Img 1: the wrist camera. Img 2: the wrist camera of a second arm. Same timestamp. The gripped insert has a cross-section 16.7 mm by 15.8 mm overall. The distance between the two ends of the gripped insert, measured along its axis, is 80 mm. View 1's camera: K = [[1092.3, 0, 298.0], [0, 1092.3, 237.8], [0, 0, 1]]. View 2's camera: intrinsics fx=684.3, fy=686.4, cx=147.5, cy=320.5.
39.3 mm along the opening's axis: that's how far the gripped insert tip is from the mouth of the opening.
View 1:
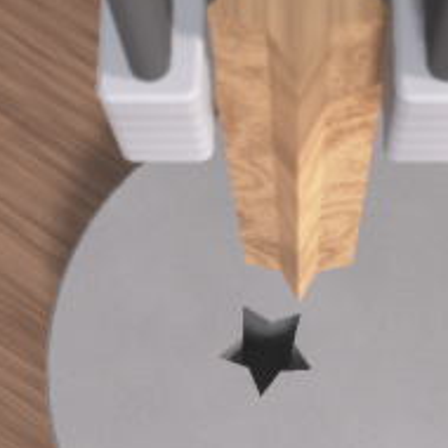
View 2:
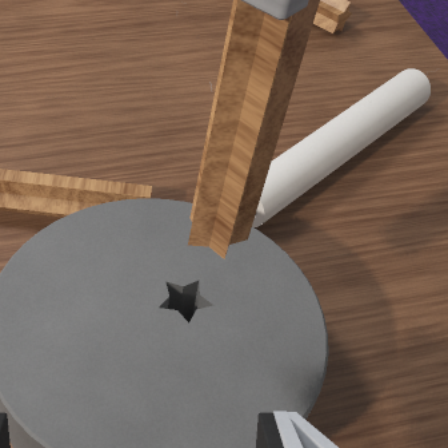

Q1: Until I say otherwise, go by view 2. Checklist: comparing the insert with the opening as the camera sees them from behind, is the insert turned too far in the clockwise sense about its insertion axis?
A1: No
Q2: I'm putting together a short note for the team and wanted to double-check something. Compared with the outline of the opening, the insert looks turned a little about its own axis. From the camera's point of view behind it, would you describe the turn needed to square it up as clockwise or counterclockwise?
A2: Clockwise
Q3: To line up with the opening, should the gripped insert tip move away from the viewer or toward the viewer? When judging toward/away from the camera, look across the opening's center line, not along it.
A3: away
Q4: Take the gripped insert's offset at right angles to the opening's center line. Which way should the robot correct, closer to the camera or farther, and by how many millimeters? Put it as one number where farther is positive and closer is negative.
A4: +8 mm
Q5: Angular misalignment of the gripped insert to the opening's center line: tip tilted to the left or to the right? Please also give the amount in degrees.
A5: 1.9 degrees left
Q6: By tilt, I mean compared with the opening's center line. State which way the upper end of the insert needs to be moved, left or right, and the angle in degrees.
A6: Left, 1.9 degrees
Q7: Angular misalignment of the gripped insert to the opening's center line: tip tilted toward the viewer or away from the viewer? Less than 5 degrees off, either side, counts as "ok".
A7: ok
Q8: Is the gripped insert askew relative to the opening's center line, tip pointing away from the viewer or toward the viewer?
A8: toward
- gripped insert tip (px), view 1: (298, 247)
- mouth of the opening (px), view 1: (267, 348)
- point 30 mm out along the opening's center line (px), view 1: (272, 312)
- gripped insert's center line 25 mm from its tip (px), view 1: (298, 194)
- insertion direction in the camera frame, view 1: [-0.06, 0.29, 0.96]
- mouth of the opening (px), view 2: (185, 299)
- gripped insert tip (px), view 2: (215, 235)
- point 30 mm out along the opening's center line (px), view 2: (195, 235)
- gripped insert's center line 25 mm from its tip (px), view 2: (233, 160)
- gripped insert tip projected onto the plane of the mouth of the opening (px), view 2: (198, 321)
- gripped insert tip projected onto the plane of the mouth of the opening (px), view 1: (286, 305)
